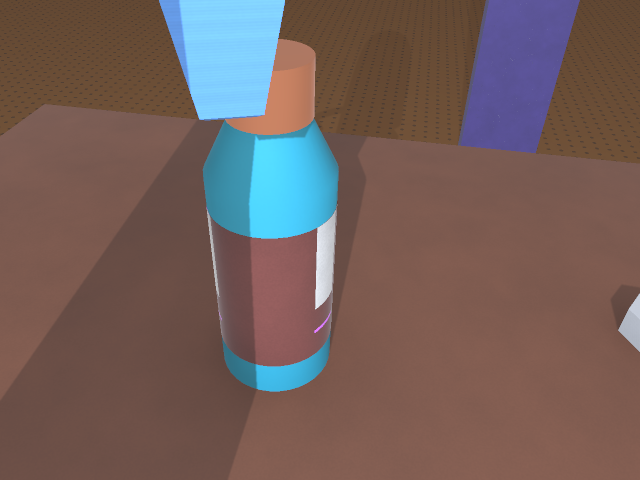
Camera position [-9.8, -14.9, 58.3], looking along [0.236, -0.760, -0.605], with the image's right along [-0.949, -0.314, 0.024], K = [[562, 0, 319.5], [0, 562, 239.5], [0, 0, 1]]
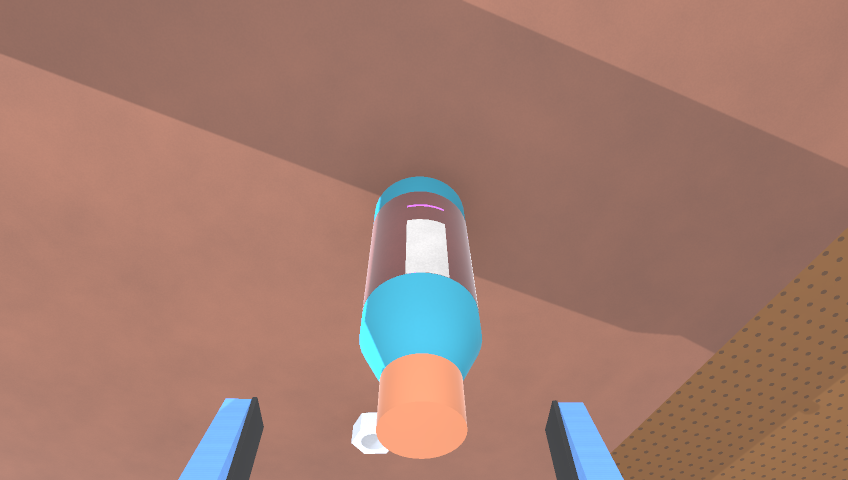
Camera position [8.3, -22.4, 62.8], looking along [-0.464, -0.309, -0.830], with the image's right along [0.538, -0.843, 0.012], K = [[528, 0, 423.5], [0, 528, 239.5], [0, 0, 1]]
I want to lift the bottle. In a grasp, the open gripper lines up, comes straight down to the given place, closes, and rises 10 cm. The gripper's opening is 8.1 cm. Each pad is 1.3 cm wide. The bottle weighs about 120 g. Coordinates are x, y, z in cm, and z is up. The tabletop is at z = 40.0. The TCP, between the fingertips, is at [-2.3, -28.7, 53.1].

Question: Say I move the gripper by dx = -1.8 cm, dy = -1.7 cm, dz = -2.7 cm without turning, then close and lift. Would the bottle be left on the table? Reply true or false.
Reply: false

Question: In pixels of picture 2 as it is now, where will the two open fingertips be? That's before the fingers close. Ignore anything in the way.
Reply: [304, 392] and [535, 394]

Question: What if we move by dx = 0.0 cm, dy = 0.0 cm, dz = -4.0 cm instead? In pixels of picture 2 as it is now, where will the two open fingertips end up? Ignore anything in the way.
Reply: [289, 315] and [524, 319]

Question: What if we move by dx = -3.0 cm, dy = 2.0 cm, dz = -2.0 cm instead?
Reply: [180, 391] and [429, 394]
